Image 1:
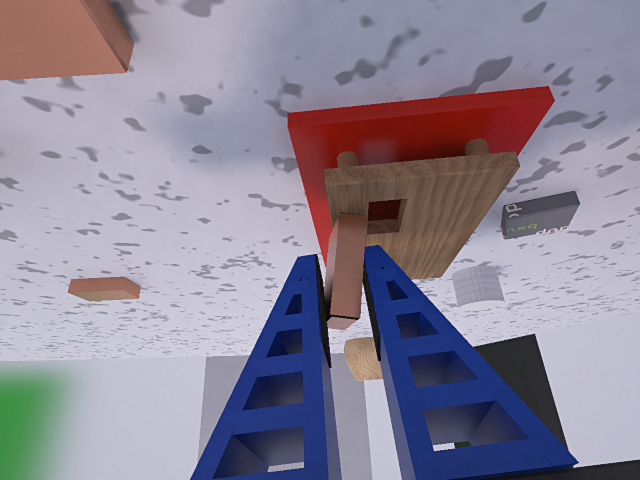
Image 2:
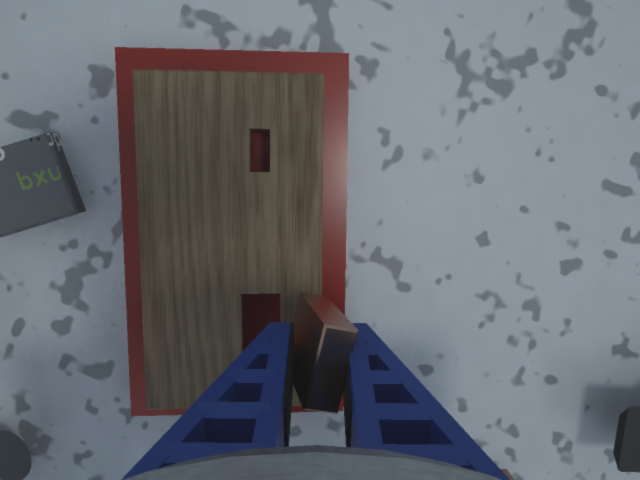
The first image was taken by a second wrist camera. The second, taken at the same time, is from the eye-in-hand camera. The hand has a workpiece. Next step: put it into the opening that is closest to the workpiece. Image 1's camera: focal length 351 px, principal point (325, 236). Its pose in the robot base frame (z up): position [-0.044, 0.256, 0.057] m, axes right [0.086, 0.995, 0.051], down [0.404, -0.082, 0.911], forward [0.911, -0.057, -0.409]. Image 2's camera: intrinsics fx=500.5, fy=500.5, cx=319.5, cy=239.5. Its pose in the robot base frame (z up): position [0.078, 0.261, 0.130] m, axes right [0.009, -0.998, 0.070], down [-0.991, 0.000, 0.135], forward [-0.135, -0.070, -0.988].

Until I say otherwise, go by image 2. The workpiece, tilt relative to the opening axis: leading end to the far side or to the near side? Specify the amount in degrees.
0 degrees

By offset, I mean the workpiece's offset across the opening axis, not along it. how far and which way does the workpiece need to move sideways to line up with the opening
10.4 mm left

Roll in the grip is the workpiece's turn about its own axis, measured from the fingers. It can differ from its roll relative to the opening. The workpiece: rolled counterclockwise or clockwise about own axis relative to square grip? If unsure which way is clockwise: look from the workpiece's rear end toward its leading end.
clockwise

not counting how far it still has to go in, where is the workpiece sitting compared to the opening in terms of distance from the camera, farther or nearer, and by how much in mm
nearer, 1.6 mm

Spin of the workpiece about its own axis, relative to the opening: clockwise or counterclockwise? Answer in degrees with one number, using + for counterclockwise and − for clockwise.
-13

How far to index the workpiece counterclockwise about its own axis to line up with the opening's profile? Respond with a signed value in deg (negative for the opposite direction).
13

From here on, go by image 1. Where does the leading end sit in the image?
(346, 226)

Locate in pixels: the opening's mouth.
(385, 218)

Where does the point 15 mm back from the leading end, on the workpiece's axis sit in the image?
(342, 280)

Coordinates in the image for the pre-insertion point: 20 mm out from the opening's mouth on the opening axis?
(395, 292)

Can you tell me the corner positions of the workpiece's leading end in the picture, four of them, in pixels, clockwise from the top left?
(341, 211), (364, 215), (350, 239), (331, 236)

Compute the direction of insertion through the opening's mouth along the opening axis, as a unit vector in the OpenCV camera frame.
[-0.05, -0.91, 0.41]

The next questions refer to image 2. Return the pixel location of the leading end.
(305, 328)

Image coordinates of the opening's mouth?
(261, 333)

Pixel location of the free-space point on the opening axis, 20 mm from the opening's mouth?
(256, 366)

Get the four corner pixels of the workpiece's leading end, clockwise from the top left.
(301, 293), (324, 298), (309, 361), (285, 358)

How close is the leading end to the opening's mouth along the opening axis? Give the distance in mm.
0.8 mm

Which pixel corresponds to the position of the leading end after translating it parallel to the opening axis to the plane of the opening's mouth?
(305, 327)

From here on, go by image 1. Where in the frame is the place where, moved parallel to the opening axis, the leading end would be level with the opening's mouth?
(346, 224)

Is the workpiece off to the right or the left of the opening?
It's off to the left.

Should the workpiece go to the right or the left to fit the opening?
It should go to the right.
